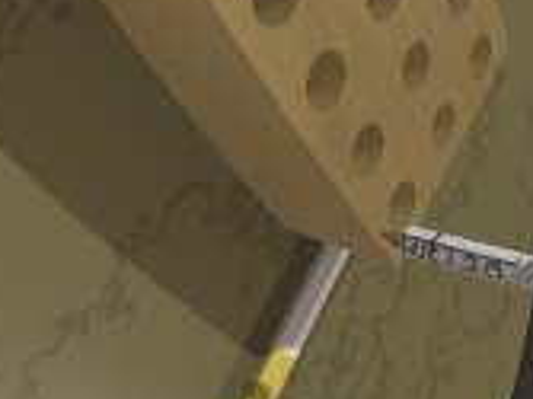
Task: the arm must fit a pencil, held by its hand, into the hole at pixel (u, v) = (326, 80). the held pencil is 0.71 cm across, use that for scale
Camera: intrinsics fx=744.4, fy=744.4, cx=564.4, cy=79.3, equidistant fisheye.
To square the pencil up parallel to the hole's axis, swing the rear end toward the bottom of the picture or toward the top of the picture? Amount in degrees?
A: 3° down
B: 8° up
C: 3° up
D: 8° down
A
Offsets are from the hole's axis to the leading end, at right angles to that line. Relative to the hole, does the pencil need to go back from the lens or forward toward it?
Forward toward the lens, 27.5 mm.
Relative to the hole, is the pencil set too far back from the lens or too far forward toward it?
Too far back from the lens, 27.5 mm.
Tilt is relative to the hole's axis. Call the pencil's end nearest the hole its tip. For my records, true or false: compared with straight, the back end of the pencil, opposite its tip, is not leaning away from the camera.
True
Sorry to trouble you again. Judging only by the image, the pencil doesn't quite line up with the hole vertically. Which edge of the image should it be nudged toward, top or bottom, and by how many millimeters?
Top, 28.5 mm
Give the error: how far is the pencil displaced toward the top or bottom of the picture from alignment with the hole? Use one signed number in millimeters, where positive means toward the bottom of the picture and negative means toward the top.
+28.5 mm
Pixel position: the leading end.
[379, 232]
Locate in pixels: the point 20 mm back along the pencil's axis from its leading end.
[447, 251]
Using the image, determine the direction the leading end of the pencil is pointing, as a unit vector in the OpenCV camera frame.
[-0.88, -0.09, 0.47]
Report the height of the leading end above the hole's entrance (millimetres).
6.2
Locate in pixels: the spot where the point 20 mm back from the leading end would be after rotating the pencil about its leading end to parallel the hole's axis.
[454, 256]
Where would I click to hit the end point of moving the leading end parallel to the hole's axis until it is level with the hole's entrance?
[357, 224]
